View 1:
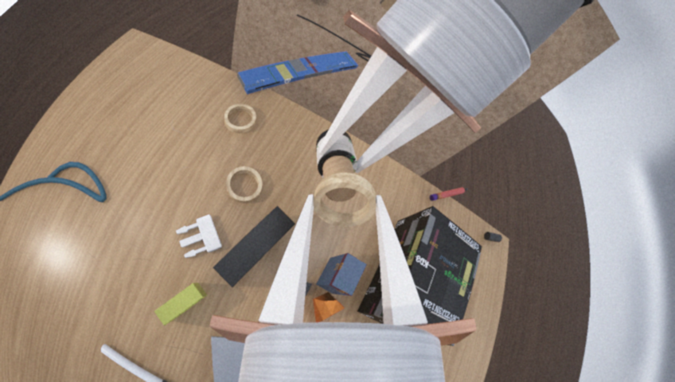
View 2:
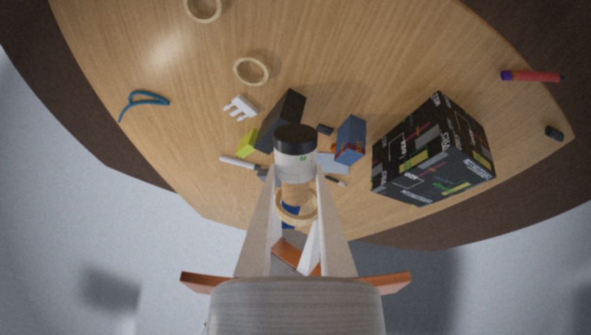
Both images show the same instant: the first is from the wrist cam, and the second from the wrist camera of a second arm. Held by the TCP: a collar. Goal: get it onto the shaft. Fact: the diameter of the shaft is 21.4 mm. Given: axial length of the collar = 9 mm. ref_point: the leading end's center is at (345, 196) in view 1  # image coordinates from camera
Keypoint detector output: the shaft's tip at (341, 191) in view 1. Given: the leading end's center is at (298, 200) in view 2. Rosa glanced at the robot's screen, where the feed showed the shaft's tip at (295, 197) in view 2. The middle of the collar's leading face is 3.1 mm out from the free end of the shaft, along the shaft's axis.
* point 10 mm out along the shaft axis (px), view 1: (343, 202)
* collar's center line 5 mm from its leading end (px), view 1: (344, 201)
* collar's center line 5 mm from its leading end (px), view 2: (297, 204)
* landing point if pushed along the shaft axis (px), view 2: (298, 197)
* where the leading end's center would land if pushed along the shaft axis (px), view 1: (344, 193)

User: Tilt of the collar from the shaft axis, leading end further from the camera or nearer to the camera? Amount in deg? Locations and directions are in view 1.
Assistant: 2° further

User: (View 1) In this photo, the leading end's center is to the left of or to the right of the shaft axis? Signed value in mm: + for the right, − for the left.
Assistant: 1.9

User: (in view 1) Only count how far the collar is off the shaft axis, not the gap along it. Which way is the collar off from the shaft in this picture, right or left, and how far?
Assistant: Right, 1.9 mm

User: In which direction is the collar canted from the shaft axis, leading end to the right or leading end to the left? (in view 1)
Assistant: right

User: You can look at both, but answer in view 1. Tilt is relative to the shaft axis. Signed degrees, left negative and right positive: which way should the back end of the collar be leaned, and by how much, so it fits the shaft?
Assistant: +9°

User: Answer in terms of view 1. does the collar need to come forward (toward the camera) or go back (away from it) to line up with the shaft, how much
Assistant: forward, 2.0 mm

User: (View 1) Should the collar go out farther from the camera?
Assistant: No
